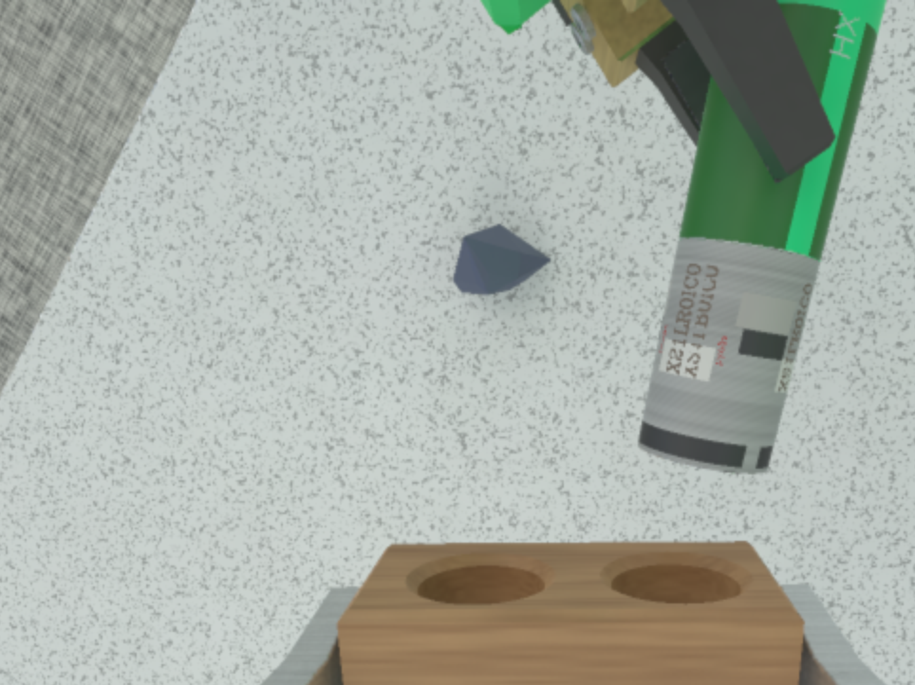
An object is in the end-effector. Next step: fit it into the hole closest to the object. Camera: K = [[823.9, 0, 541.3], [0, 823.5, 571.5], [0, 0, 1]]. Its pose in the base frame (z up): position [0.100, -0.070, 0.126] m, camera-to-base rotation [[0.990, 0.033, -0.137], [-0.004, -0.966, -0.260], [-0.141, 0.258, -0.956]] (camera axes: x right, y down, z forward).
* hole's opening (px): (675, 575)
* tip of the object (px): (701, 458)
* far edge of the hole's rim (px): (677, 555)
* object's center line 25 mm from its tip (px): (738, 296)
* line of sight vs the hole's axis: 70°
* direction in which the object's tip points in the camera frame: [-0.16, 0.94, 0.32]
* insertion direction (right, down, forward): [0.02, 0.94, 0.34]
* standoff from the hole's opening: 24.0 mm
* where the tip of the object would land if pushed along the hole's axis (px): (694, 597)
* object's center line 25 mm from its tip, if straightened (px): (709, 293)
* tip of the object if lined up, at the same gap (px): (681, 445)
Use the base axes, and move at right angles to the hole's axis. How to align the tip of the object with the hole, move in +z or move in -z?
-z
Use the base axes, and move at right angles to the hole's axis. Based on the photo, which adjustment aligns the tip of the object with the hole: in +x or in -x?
-x
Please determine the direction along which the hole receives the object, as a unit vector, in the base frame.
[0.00, -1.00, -0.08]
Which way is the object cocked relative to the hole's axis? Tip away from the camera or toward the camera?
toward
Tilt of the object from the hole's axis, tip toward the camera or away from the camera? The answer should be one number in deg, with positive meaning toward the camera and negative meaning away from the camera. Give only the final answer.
3
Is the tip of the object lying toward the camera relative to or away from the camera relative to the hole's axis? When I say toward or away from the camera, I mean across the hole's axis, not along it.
toward
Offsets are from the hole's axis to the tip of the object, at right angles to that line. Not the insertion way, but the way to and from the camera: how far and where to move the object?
10.6 mm farther from the camera
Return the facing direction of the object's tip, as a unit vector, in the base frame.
[-0.17, -0.98, -0.04]
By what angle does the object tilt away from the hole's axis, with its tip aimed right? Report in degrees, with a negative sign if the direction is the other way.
-10
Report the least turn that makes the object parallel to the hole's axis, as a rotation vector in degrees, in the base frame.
[3, -1, 10]
